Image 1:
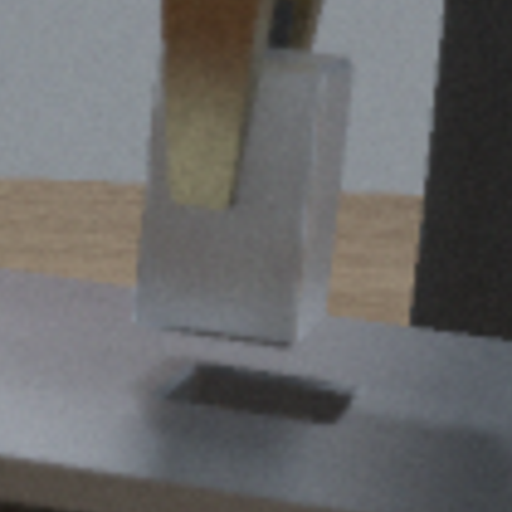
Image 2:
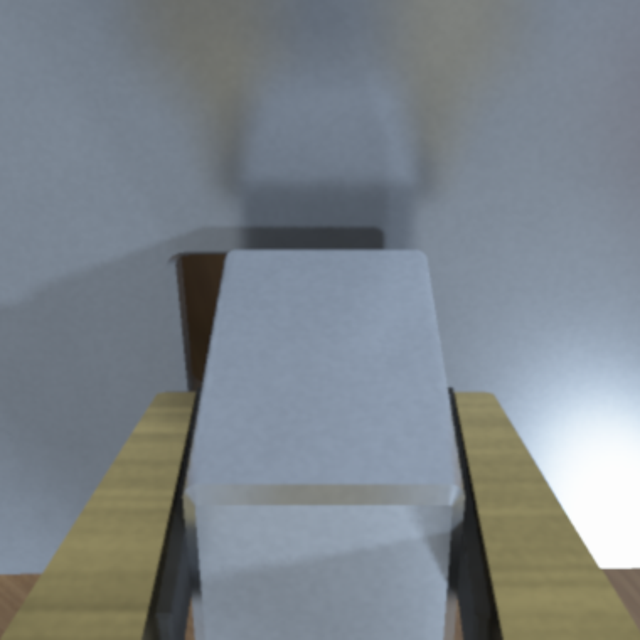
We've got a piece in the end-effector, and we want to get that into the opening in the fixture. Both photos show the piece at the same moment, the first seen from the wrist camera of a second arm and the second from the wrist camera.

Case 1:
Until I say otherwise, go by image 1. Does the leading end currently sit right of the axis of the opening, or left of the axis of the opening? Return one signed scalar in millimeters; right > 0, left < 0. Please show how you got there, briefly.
Leading end at [230, 324], opening at [259, 391]
Gap along the axis ≈ 6.7 mm
Pushed straight in, it lands at [225, 374]
Its miss has a component of 36.0 px left
Scale that way ≈ 7.74 px/mm
Offset = 36.0 / 7.74 = 4.7 mm
Answer: -4.7
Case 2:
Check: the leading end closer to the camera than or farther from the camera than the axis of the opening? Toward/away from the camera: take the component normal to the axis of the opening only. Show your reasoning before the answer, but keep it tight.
Image 1: leading end at [230, 324], opening at [259, 391]
Image 2: leading end at [326, 327], opening at [271, 335]
Let g be the gap along the axis, d the offset away from image 1's camera, and s the offset to the right in image 1
s ≈ -4.7 mm
In image 1 it looks 8.3 mm out along the axis: 0.97 g + 0.23 d = 8.3
In image 2 it looks 6.0 mm across the axis (right is positive): 0.95 d + 0.3 s = 6.0
Solving: g = 6.7 mm, d = 7.8 mm
Answer: Farther
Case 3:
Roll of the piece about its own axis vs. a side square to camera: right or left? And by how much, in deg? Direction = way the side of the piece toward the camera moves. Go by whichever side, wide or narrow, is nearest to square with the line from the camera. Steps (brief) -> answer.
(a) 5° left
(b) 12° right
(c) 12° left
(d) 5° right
Across its leading end, its midline runs from [159, 313] to [303, 335]
Square to the camera, that would run from [156, 316] to [304, 332]
So it's rolled about 12° left
Answer: c
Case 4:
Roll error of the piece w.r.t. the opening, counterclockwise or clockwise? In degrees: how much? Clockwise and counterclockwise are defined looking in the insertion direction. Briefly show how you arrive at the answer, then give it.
Across its leading end, its midline runs from [159, 313] to [303, 335]
Matched to the opening, that would run from [158, 314] to [303, 335]
So it's rolled about 1° clockwise
Answer: 1° clockwise
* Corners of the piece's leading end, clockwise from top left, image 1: [139, 326], [177, 301], [317, 322], [287, 349]
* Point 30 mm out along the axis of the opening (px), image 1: [285, 158]
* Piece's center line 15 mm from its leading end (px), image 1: [242, 211]
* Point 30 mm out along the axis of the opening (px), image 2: [253, 531]
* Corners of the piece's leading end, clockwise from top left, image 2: [235, 252], [416, 252], [410, 395], [242, 395]
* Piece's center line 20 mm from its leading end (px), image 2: [325, 455]
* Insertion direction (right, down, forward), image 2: [0.00, -0.43, 0.90]
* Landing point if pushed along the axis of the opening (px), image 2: [326, 292]
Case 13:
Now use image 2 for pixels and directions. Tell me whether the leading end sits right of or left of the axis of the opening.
Right
